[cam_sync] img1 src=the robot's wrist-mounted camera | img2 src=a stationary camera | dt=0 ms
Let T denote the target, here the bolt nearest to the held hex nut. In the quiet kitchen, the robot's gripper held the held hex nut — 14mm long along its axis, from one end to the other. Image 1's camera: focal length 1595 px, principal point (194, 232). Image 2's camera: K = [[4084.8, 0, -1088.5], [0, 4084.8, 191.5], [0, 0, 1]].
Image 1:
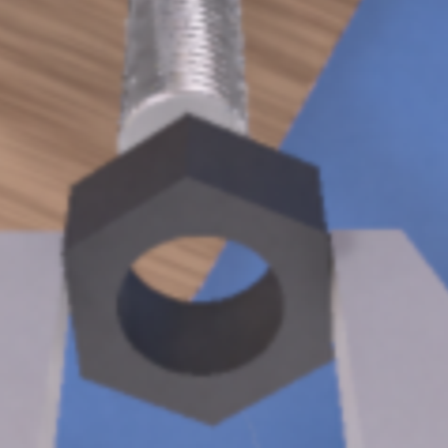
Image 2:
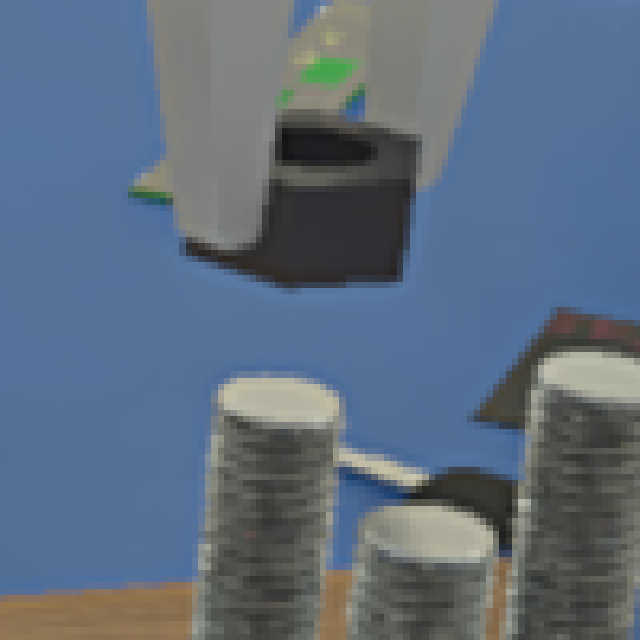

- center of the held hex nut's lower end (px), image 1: (200, 235)
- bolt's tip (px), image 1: (183, 151)
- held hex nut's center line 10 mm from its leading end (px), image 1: (200, 287)
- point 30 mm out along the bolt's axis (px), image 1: (182, 293)
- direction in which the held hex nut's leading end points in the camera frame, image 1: [0.00, -0.52, 0.85]
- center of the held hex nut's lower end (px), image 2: (296, 249)
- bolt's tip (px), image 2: (280, 398)
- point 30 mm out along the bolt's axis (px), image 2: (304, 176)
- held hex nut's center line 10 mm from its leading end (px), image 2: (304, 173)
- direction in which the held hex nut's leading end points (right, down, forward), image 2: [0.02, 0.94, 0.35]
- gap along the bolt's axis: 21 mm
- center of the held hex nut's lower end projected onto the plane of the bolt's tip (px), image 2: (279, 405)
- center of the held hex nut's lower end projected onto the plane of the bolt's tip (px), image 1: (199, 141)
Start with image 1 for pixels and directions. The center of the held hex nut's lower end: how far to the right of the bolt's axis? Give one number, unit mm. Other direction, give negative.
+2
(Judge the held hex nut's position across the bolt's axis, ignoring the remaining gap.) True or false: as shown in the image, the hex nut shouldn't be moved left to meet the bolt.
False
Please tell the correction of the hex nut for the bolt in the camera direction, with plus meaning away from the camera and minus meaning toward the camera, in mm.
+1 mm
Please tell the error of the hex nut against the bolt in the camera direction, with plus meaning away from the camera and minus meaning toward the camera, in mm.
-1 mm
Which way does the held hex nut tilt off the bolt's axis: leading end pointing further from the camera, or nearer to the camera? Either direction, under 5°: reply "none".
none
